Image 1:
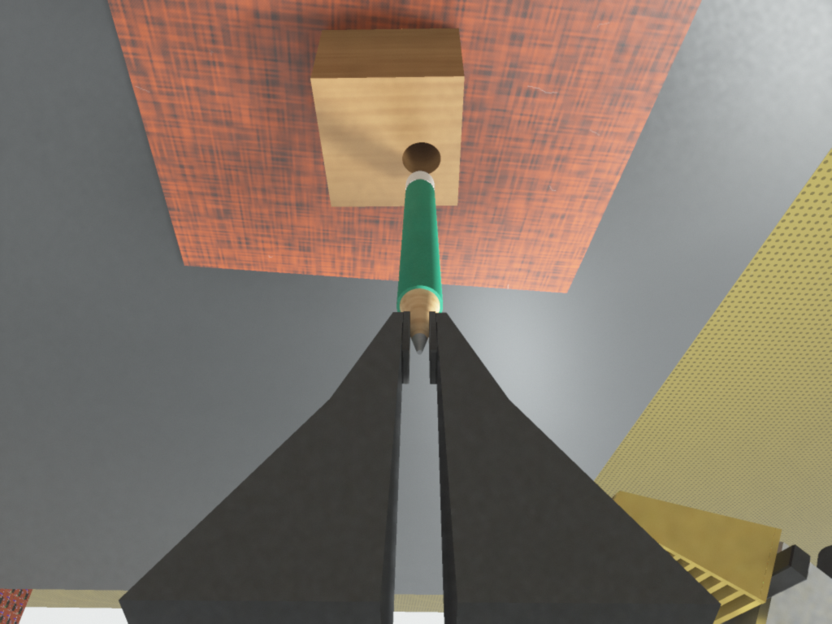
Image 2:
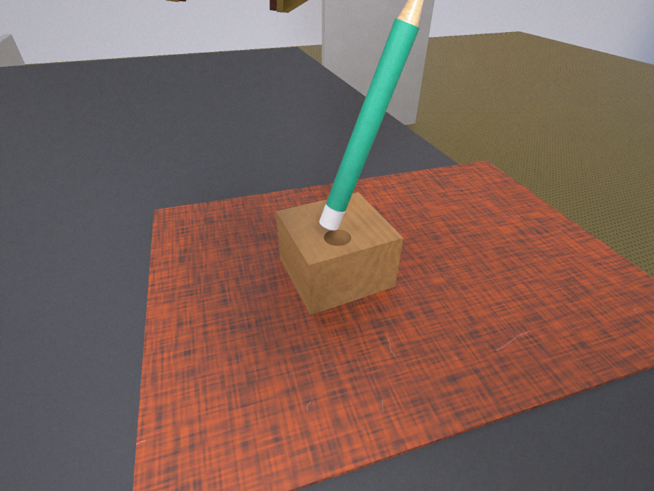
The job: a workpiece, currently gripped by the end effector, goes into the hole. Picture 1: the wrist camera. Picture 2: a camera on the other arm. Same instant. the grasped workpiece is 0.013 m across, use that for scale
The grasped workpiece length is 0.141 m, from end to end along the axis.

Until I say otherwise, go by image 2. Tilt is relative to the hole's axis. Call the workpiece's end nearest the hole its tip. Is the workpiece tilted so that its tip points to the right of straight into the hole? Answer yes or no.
no
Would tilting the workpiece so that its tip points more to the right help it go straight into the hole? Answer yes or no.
yes
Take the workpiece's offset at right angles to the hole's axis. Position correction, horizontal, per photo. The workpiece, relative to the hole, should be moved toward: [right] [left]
Right
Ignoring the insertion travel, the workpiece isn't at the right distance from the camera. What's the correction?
Move it farther from the camera.
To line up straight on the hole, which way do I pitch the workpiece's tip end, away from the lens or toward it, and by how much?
Away from the lens, 10°
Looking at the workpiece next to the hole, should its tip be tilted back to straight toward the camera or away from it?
Its tip should be tilted back away from the camera.
